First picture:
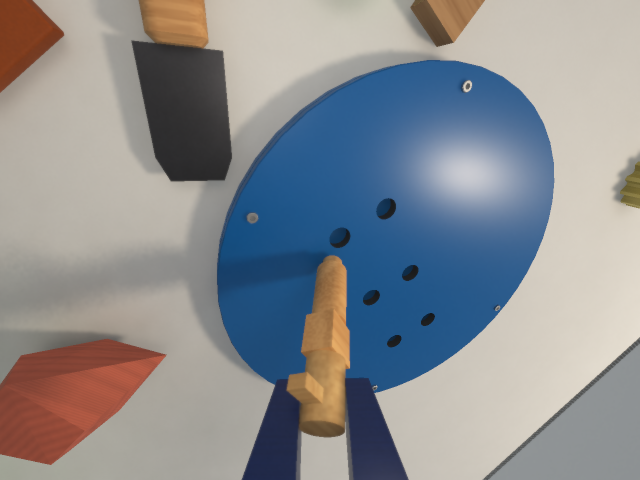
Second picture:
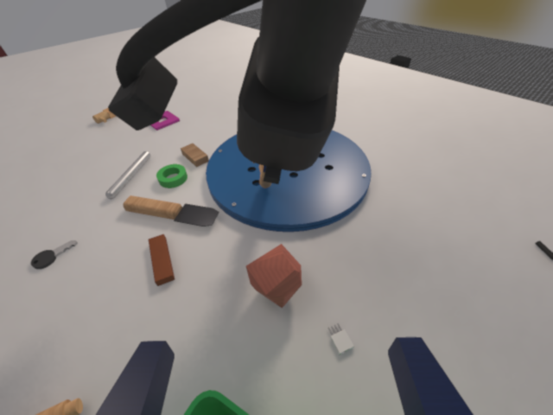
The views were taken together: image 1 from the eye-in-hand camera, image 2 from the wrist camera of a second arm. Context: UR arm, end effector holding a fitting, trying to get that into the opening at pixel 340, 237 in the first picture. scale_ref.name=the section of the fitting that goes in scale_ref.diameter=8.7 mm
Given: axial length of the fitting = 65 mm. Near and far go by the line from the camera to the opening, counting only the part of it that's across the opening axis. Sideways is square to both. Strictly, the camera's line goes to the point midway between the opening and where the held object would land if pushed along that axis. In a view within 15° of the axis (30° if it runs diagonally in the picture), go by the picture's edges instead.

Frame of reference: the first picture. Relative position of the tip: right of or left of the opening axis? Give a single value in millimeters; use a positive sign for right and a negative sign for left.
-9.4
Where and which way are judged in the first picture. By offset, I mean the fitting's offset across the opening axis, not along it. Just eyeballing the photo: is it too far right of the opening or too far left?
It's too far left.
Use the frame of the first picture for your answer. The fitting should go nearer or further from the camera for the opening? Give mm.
Nearer, 6.3 mm.
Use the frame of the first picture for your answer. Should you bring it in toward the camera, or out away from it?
In toward the camera
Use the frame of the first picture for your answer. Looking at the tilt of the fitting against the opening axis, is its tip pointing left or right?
right
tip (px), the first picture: (332, 262)
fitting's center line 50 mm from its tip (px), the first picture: (325, 373)
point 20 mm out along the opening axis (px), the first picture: (359, 260)
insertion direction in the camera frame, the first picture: [-0.31, -0.44, 0.84]
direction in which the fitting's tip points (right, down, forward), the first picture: [0.08, -0.63, 0.77]
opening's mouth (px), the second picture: (256, 182)
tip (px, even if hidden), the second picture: (265, 184)
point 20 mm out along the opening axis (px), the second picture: (255, 167)
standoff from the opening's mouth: 2.1 mm
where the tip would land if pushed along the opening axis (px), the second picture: (265, 186)
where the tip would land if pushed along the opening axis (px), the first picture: (330, 259)
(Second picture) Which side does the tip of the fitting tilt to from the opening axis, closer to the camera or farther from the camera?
farther
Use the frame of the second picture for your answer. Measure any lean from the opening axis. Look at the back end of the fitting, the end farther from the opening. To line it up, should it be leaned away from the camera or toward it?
Away
